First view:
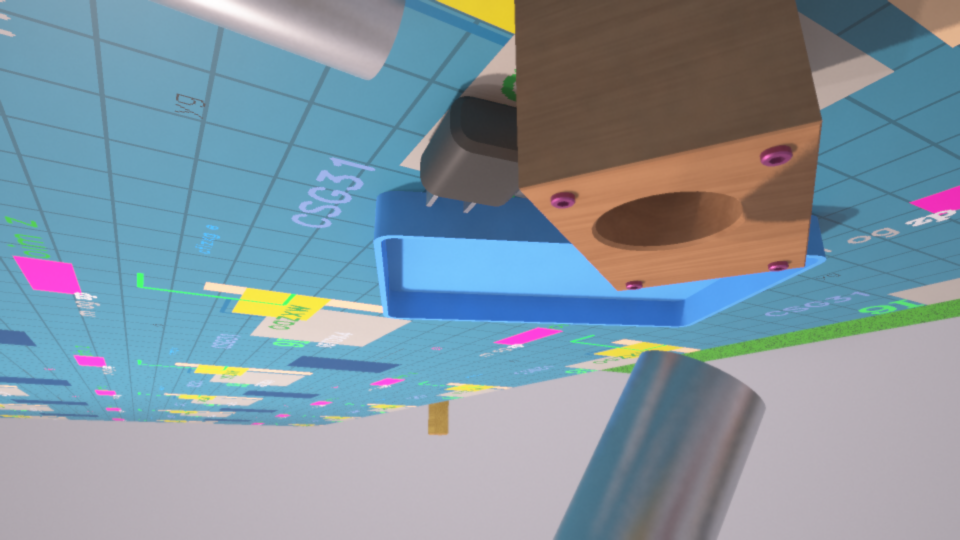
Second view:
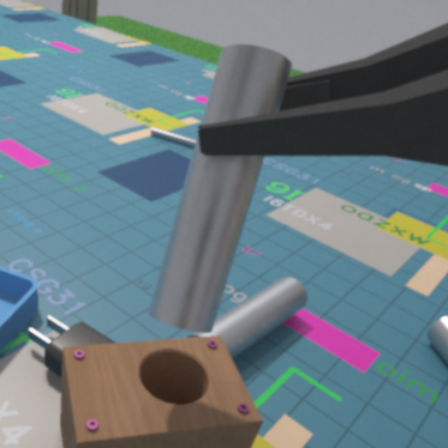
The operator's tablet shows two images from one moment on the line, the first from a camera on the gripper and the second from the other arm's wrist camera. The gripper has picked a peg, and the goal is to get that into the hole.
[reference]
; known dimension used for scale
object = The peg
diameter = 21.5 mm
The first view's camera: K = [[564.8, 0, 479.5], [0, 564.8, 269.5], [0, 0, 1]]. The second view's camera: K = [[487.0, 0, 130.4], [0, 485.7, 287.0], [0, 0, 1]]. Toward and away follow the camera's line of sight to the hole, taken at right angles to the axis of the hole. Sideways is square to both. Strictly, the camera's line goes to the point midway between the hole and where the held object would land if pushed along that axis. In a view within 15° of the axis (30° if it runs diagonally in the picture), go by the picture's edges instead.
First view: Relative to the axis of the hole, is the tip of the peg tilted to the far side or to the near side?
Far side
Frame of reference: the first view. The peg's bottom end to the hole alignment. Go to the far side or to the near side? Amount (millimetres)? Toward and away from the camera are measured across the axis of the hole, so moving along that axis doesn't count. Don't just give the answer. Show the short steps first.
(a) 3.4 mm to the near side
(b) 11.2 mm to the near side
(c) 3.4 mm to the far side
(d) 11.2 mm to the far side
The first view: tip at [698, 383], hole at [667, 224]
The second view: tip at [180, 321], hole at [174, 375]
Let g be the gap along the axis, d the offset away from the first view's camera, and s the offset to the right in the first view
s ≈ 2.1 mm
In the first view it looks 27.7 mm out along the axis: 0.93 g + 0.38 d = 27.7
In the second view it looks -2.5 mm across the axis (right is positive): -0.94 d + 0.35 s = -2.5
Solving: g = 28.4 mm, d = 3.4 mm
Answer: a
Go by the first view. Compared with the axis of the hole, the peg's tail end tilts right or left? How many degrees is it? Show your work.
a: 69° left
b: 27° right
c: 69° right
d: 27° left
Tip at [698, 383]
20 mm back along its center line: [652, 492]
If it were straight, that would be at [714, 510]
The difference has a component of 59.4 px left
At about 6.61 px/mm, that's 59.4 / 6.61 = 9.0 mm
Its tail end leans asin(9.0 / 20) = 27° that way, so its tip points right
Answer: d
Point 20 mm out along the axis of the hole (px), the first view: [679, 332]
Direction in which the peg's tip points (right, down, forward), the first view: [0.49, -0.81, 0.32]
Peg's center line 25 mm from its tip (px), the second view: [201, 247]
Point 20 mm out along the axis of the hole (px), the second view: [184, 335]
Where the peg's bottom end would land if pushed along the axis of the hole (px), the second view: [166, 379]
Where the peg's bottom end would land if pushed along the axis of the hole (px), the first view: [679, 230]
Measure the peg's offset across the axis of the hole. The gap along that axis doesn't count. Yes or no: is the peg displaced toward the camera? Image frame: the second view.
Yes
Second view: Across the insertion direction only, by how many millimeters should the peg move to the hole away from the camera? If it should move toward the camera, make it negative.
+3.2 mm
